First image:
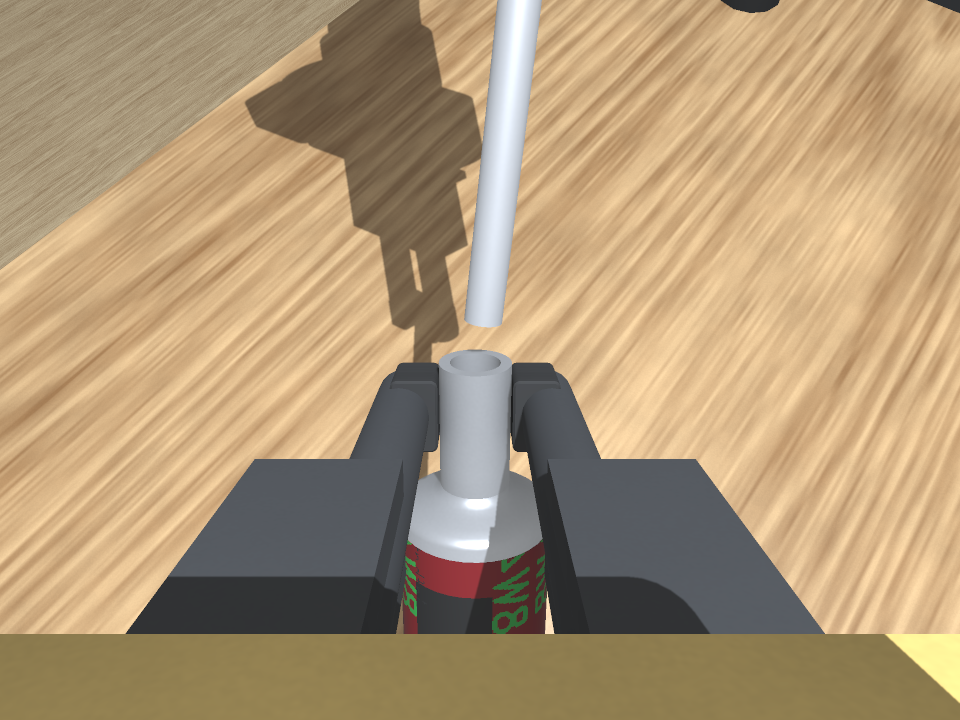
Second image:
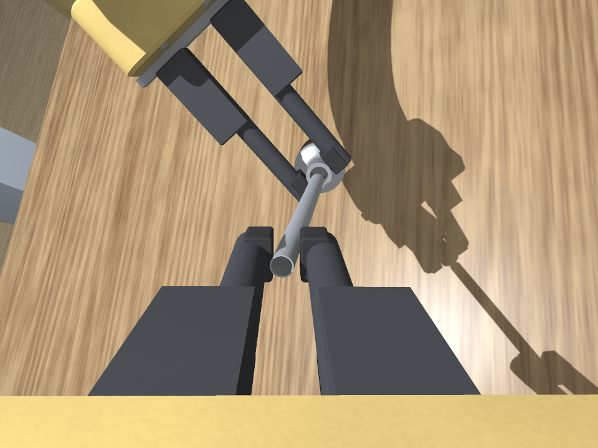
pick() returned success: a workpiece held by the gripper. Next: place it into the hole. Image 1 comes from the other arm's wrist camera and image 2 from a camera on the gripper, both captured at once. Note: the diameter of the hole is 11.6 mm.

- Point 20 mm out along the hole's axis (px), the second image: [318, 180]
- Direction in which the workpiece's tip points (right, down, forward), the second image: [0.13, -0.30, 0.94]
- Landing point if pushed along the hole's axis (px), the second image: [317, 178]
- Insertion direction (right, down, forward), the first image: [0.00, 0.93, 0.36]
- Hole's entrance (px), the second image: [318, 175]
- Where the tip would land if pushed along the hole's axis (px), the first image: [482, 361]
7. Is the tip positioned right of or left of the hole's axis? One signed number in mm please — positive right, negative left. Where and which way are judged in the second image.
-1
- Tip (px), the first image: [483, 320]
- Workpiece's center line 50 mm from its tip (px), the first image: [509, 85]
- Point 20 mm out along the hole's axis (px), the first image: [475, 277]
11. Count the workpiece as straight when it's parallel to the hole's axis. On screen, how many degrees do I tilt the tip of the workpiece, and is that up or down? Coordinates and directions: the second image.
3.8°, down
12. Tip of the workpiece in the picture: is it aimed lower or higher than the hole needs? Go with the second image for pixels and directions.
higher
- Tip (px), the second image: [317, 180]
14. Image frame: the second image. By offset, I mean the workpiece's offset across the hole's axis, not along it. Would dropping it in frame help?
No
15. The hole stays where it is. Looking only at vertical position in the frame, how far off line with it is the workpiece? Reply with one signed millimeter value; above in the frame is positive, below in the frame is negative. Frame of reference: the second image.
-2 mm
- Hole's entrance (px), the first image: [475, 362]
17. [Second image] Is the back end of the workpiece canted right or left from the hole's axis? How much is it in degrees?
Left, 4.3 degrees
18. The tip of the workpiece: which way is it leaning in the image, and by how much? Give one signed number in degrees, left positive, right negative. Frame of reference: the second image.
-4.3°
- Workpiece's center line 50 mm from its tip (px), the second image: [308, 201]
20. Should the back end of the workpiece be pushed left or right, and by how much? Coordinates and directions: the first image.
Left, 5.7°
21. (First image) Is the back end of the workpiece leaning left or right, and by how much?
Right, 5.7°
